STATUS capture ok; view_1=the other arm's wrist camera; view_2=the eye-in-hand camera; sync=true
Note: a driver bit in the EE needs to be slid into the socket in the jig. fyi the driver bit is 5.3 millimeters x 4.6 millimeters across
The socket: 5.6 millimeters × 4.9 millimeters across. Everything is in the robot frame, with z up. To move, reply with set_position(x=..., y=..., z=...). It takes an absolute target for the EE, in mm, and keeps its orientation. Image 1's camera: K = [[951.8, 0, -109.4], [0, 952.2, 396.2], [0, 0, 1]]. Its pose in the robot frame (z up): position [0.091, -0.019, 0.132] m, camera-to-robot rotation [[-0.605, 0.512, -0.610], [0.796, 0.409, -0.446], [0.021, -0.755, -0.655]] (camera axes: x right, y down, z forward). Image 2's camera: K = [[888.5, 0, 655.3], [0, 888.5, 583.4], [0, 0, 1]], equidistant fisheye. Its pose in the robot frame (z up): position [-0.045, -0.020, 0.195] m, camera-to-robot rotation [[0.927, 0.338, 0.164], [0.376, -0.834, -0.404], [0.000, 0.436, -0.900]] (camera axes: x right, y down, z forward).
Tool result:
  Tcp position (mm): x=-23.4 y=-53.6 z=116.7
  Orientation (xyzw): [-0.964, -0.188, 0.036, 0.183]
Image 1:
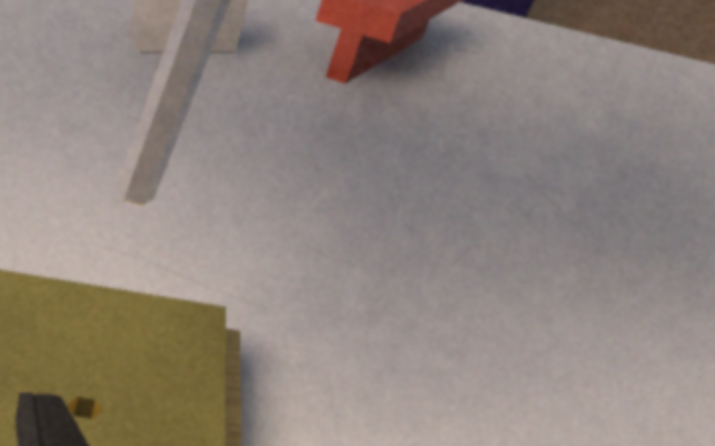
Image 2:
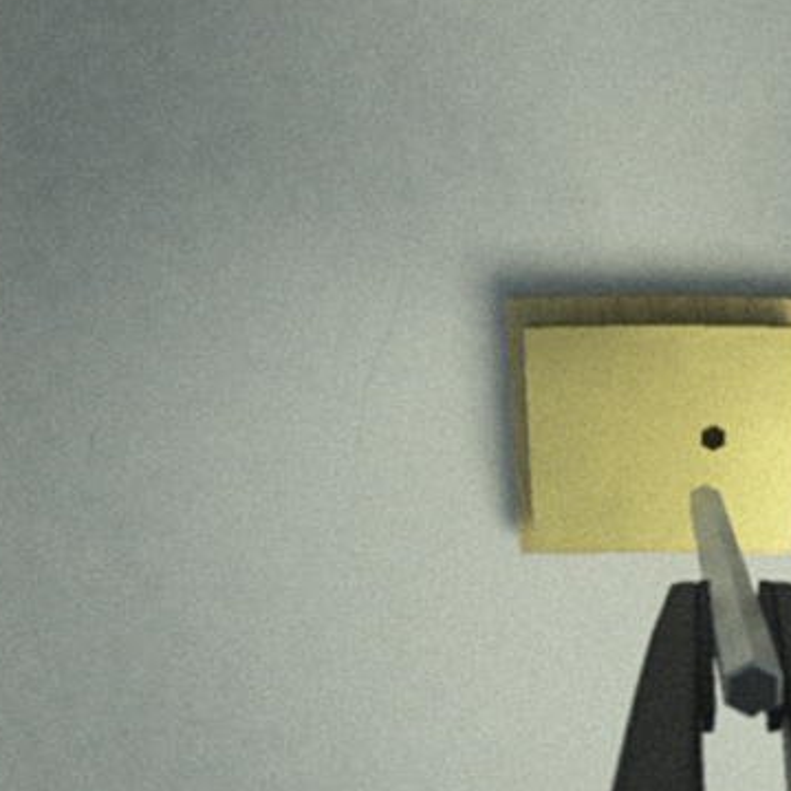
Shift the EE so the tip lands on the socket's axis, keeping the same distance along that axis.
set_position(x=-19.9, y=-53.0, z=116.7)
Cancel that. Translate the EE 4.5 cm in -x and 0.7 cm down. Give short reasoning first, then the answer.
Now at x=-23.4 y=-53.6 z=116.7
Move by x=-45.0 y=0.0 z=-7.0
x: -23.4 - 45.0 = -68.4
y: -53.6 + 0.0 = -53.6
z: 116.7 - 7.0 = 109.7
=> set_position(x=-68.4, y=-53.6, z=109.7)
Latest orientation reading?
[-0.964, -0.188, 0.036, 0.183]
